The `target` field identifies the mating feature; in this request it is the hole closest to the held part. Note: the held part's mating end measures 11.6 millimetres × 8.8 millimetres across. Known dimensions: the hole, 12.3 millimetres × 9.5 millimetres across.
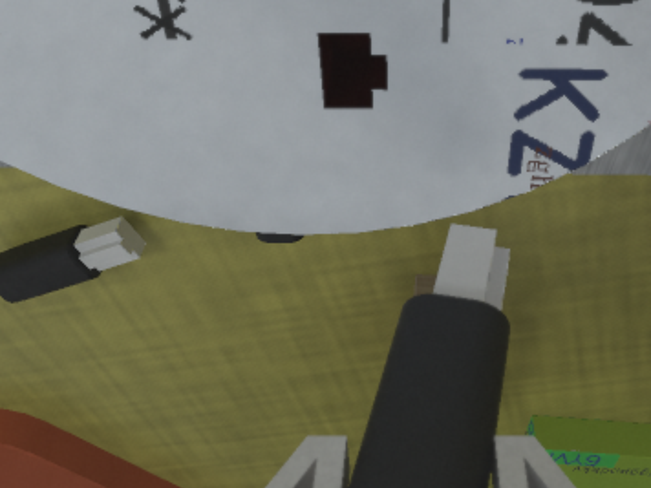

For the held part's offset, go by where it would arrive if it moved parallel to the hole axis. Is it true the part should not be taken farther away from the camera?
Yes
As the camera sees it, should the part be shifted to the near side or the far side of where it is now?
the near side
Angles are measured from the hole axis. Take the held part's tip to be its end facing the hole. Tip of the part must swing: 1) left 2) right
1
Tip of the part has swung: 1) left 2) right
2
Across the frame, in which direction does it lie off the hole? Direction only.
right
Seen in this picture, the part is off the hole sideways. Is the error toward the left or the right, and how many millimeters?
Toward the right, 19 mm
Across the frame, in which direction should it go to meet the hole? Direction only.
left
